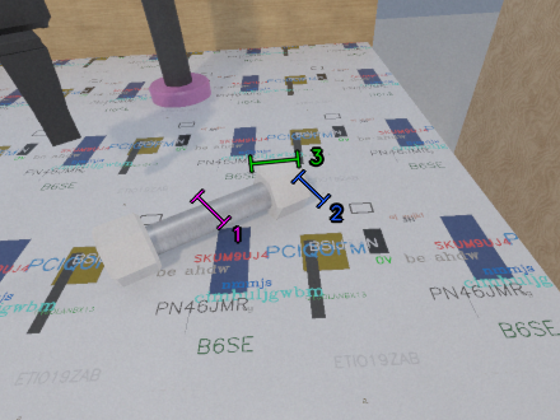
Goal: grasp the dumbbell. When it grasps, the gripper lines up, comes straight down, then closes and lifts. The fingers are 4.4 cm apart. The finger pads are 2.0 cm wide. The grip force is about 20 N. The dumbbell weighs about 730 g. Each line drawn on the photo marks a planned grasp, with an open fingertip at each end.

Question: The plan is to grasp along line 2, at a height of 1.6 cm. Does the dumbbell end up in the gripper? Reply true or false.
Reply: false
